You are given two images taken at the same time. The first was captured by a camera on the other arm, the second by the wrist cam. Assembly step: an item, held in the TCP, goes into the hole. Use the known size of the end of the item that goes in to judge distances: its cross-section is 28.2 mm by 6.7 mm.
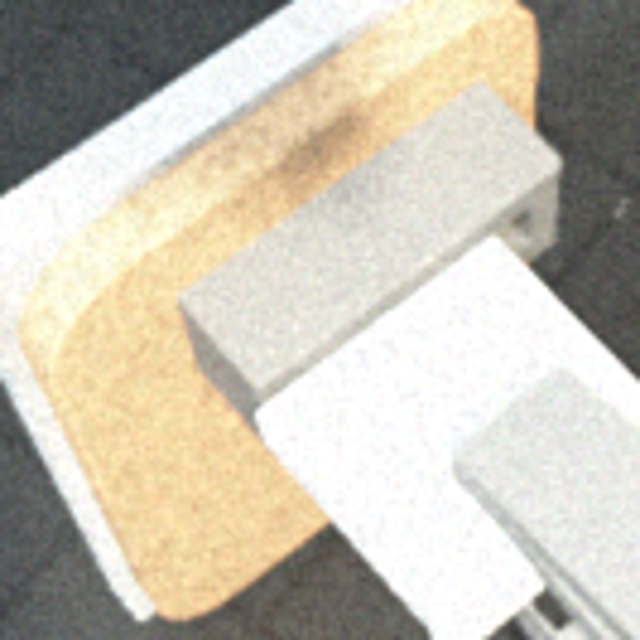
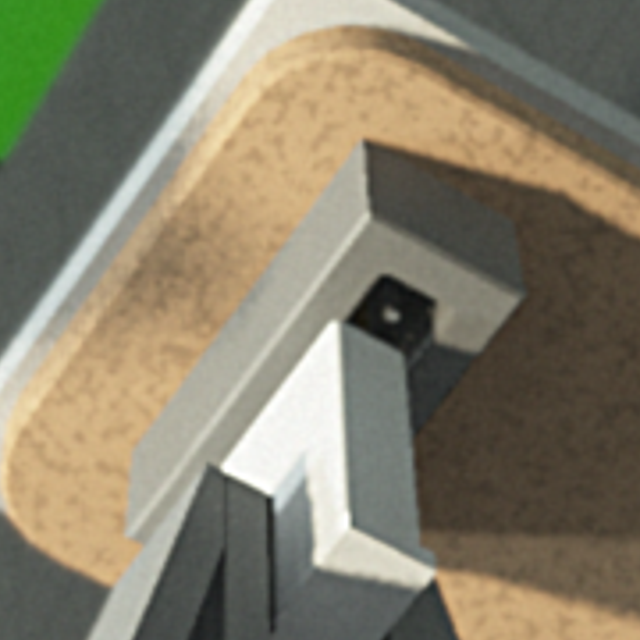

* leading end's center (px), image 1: (379, 337)
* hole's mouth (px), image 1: (417, 310)
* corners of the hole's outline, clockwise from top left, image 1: (293, 382), (532, 204), (530, 244), (300, 416)
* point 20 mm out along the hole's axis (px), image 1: (555, 458)
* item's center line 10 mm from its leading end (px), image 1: (448, 412)
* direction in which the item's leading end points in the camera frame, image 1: [-0.65, -0.70, 0.29]
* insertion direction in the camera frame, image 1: [-0.65, -0.70, 0.29]
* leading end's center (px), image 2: (274, 461)
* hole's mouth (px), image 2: (321, 421)
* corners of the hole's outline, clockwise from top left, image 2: (382, 269), (460, 312), (263, 565), (187, 527)
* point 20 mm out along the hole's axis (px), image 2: (326, 581)
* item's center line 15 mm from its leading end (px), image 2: (275, 580)
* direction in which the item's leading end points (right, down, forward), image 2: [-0.03, -0.43, 0.90]
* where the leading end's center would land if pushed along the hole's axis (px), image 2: (274, 457)
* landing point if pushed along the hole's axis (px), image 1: (376, 334)
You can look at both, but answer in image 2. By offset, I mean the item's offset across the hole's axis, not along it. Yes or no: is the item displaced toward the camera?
No
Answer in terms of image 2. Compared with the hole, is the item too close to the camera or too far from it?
Too far
